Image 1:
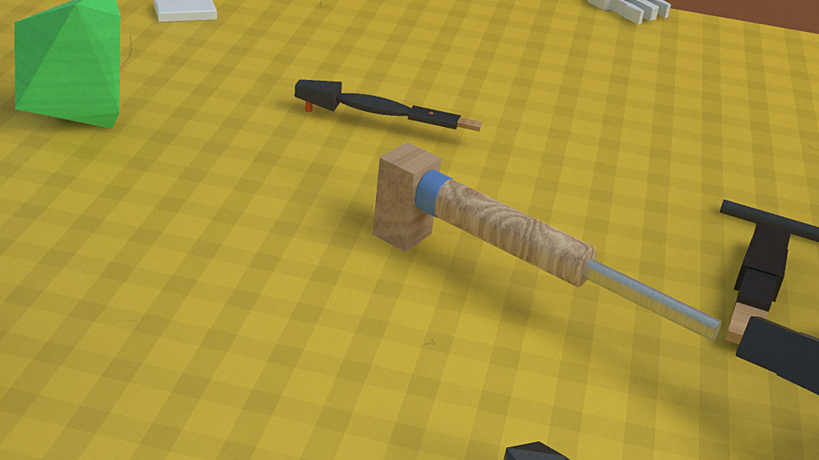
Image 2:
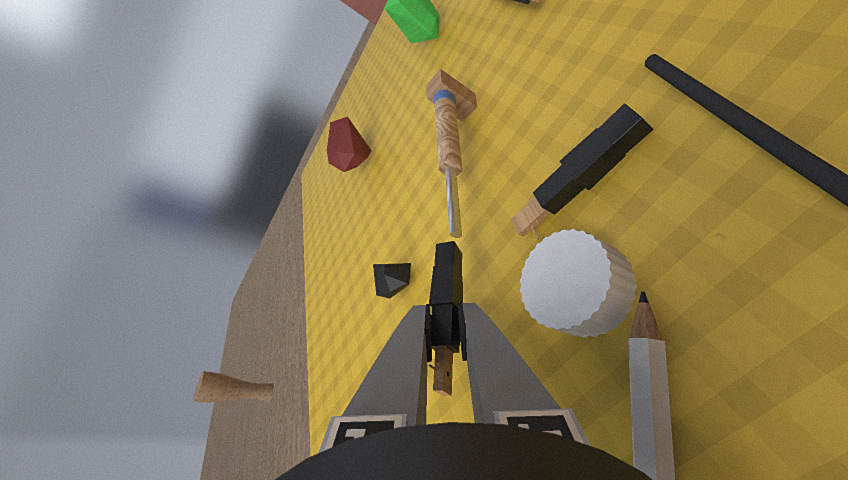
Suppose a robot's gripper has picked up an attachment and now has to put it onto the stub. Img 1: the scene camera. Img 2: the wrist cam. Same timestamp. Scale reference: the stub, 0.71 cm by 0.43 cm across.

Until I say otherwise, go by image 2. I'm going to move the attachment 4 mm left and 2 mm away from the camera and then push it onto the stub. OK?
No. That move goes the wrong way. Tilt the attachment's rear end 6° right and 2° away from the camera, pivoting on its leading end. Turn it 29° counterclockwise, as seen from its rear end. Move the attachment 4 mm right and 2 mm away from the camera. Then slide it straight on.
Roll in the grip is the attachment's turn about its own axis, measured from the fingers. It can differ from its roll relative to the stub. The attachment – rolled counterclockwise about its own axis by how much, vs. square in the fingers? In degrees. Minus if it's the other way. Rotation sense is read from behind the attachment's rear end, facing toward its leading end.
20
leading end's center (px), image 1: [747, 335]
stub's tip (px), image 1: [717, 331]
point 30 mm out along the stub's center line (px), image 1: [814, 379]
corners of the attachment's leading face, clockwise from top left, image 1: [750, 315], [759, 316], [744, 355], [734, 355]
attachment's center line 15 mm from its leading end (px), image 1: [797, 356]
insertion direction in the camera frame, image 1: [-0.79, -0.41, 0.46]
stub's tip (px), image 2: [455, 235]
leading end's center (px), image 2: [449, 248]
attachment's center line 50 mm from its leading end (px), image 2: [444, 351]
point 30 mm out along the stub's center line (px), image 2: [460, 289]
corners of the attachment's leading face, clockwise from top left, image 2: [435, 243], [454, 240], [462, 253], [444, 256]
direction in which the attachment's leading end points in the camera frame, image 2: [0.08, -0.83, 0.55]
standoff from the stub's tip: 9 mm
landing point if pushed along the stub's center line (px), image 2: [448, 233]
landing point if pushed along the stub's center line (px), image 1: [719, 322]
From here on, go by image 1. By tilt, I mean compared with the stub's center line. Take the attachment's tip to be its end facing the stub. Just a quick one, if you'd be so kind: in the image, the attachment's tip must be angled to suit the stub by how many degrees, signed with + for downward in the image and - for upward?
-3°
